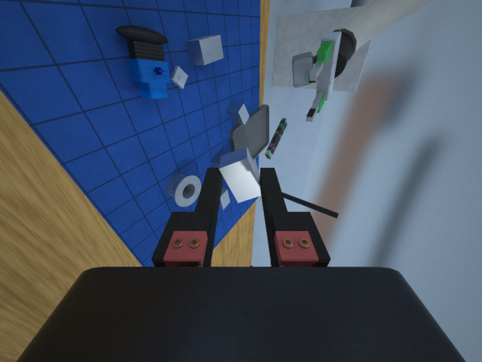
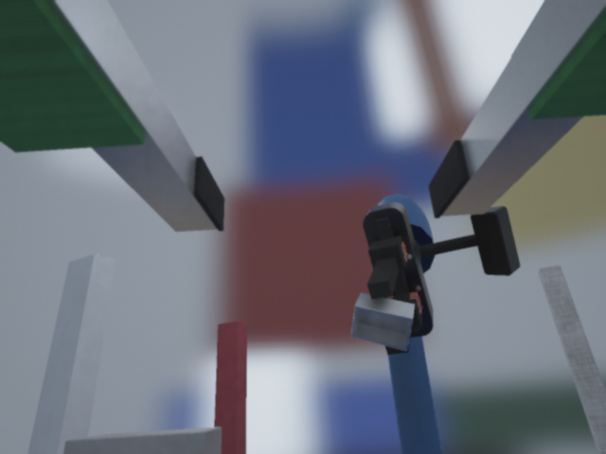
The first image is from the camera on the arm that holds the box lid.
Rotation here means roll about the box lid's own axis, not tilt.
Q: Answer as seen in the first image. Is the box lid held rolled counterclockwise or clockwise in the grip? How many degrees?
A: 23° counterclockwise
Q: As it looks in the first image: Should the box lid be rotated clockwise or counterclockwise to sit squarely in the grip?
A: Clockwise
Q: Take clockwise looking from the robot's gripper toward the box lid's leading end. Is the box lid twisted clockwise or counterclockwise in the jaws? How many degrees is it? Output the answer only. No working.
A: 23° counterclockwise
